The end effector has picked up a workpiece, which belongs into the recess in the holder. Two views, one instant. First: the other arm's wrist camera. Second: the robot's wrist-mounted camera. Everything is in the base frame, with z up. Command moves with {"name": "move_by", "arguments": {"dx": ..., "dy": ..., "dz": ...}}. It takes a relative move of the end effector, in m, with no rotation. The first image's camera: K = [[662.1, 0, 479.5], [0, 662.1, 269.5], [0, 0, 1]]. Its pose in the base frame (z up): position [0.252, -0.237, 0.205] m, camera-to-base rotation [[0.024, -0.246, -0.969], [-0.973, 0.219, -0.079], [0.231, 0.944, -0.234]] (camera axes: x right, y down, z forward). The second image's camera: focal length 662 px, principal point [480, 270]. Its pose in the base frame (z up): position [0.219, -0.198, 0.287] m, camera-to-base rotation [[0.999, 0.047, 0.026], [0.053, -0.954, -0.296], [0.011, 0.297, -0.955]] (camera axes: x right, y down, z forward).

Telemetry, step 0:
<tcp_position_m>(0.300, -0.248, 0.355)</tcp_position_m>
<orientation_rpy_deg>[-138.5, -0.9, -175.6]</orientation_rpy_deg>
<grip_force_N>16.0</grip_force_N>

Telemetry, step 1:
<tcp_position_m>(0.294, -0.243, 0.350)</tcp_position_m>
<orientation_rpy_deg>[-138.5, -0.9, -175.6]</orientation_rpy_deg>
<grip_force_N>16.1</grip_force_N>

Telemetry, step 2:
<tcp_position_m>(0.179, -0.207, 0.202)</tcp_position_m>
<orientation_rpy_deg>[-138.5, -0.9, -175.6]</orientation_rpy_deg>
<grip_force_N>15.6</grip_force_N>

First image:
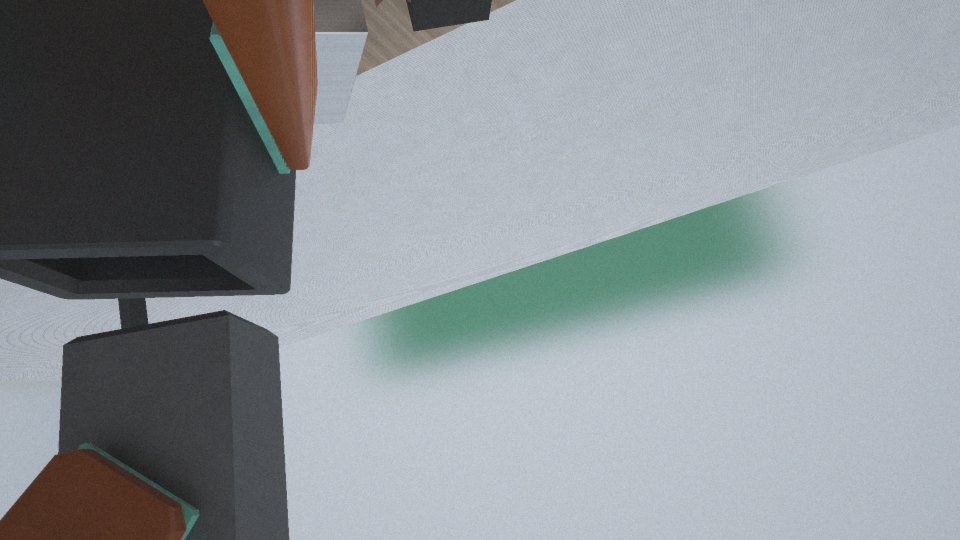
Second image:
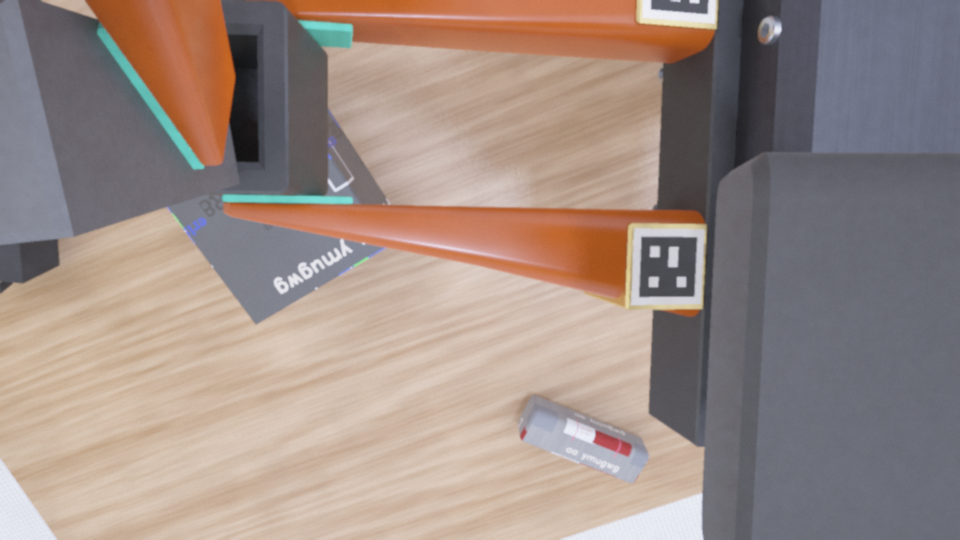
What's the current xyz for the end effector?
(0.179, -0.207, 0.202)
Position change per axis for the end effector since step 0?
(-0.121, 0.041, -0.153)
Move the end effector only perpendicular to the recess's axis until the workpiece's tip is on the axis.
{"name": "move_by", "arguments": {"dx": 0.001, "dy": 0.005, "dz": -0.001}}
